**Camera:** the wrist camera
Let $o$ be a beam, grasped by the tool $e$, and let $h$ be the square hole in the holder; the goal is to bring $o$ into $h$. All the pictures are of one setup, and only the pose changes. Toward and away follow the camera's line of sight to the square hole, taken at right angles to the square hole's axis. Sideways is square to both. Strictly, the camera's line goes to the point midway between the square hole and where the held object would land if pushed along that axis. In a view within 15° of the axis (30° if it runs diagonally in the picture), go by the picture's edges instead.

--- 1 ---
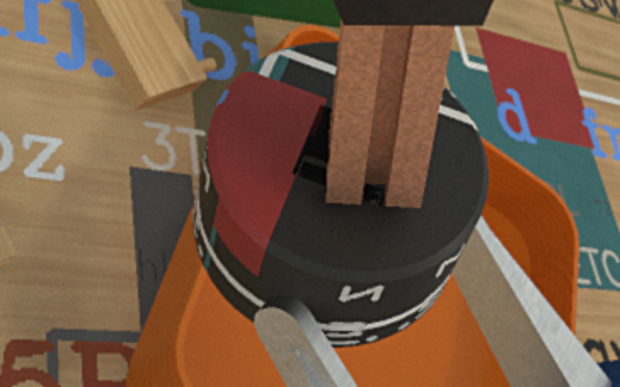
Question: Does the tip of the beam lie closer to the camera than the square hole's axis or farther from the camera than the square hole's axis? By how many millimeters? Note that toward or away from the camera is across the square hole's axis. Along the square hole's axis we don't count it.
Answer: 3 mm closer
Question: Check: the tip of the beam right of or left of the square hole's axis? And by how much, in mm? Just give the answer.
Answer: 5 mm right
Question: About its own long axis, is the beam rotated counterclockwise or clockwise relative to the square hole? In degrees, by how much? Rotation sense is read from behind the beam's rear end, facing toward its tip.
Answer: 14 degrees counterclockwise
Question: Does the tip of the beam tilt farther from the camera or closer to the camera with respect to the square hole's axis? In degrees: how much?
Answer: 2 degrees closer
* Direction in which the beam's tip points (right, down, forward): [-0.12, 0.78, 0.62]

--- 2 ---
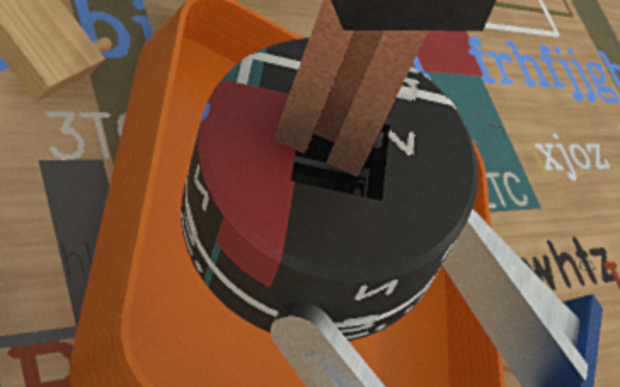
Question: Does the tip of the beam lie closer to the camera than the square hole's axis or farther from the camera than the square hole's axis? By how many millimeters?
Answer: 3 mm farther
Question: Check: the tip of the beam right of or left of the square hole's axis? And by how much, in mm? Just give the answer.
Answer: 4 mm left
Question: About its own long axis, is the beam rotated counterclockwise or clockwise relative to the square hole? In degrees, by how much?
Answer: 12 degrees clockwise
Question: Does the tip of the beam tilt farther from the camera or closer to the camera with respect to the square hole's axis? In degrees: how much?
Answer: 3 degrees farther
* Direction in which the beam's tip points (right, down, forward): [-0.28, 0.65, 0.71]

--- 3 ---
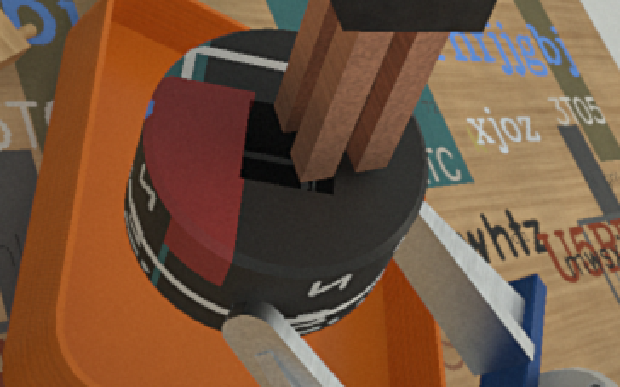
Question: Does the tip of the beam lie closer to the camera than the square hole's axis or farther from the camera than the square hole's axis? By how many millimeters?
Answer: 4 mm farther
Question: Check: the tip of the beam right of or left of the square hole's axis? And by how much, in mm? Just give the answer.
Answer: 5 mm right
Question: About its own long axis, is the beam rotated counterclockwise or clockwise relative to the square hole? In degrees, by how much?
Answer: 22 degrees counterclockwise
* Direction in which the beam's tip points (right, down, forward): [-0.28, 0.69, 0.67]

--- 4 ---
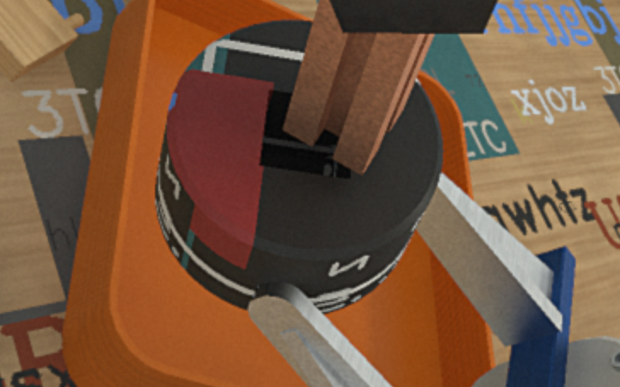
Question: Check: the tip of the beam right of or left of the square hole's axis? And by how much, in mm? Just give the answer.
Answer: 5 mm right
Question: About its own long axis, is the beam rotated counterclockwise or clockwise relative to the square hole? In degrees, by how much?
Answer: 25 degrees clockwise
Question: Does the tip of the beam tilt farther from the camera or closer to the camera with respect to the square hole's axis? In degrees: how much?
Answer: 2 degrees farther
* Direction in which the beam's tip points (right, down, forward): [-0.24, 0.64, 0.73]

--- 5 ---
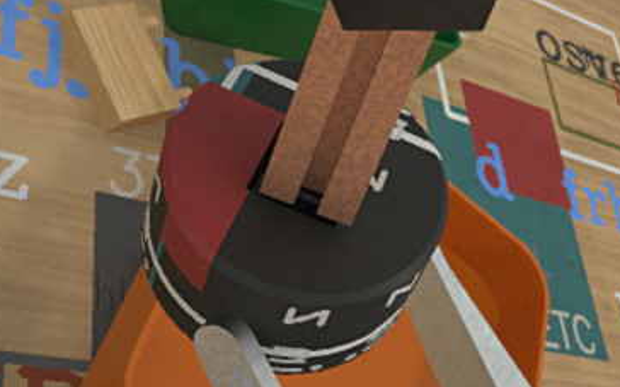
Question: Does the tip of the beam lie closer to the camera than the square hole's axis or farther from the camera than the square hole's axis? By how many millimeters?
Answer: 2 mm closer
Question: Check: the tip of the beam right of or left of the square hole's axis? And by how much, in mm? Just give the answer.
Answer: 2 mm right
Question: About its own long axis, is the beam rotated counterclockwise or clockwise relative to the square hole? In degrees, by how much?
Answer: 4 degrees counterclockwise
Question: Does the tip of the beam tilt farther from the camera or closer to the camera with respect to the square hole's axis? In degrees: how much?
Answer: 6 degrees closer
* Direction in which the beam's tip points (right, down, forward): [-0.32, 0.78, 0.54]

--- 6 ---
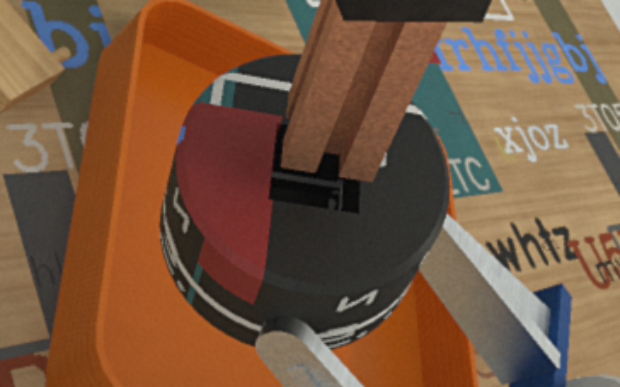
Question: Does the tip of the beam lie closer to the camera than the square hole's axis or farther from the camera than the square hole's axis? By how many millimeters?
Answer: 0 mm
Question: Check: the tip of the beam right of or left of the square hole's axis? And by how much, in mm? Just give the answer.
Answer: 0 mm
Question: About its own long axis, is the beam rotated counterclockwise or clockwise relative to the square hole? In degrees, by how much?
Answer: 0 degrees
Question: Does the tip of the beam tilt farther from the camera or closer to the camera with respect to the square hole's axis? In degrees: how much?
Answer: 0 degrees
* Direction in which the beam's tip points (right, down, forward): [-0.28, 0.69, 0.67]

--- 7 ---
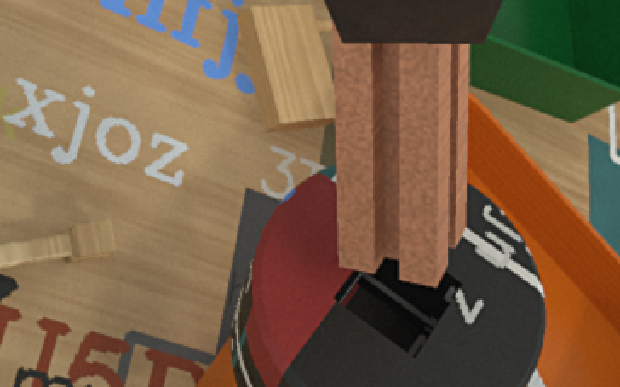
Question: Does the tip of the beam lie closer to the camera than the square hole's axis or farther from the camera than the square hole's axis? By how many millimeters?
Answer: 0 mm
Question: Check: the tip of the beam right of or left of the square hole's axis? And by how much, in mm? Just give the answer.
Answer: 3 mm left
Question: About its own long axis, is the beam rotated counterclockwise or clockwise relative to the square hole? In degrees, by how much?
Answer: 9 degrees counterclockwise
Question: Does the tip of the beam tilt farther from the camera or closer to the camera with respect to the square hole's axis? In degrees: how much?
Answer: 18 degrees closer
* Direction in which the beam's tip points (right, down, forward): [-0.01, 0.93, 0.36]

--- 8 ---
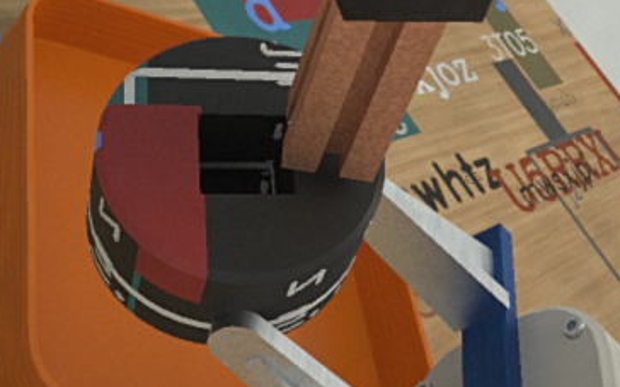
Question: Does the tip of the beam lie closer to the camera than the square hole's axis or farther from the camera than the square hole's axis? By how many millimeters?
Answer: 5 mm farther
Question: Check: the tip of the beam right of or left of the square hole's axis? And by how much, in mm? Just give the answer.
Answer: 12 mm right
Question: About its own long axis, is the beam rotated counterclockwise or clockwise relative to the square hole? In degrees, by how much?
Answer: 10 degrees clockwise
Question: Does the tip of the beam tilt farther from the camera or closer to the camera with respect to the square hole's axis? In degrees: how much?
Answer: 0 degrees
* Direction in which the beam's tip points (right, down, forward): [-0.28, 0.69, 0.67]
